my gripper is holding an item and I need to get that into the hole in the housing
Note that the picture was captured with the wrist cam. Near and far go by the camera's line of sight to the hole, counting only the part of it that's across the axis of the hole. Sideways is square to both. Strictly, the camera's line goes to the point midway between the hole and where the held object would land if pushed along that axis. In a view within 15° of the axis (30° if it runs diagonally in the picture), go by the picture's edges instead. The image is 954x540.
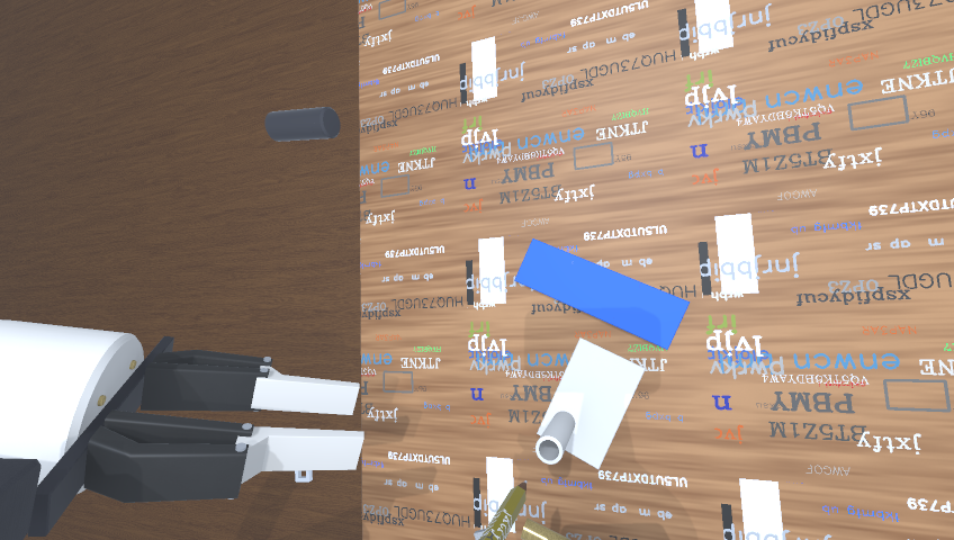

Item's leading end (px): (526, 481)
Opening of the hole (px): (548, 450)
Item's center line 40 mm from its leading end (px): (500, 525)
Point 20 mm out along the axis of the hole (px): (542, 461)
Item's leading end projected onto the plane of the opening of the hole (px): (554, 431)
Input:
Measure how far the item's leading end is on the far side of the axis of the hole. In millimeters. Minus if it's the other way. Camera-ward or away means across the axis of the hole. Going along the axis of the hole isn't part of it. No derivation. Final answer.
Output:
-12.1
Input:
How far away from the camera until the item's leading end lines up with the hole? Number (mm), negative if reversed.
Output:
12.1
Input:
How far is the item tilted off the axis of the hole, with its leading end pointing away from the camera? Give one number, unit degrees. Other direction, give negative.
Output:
0
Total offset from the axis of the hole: 12.3 mm
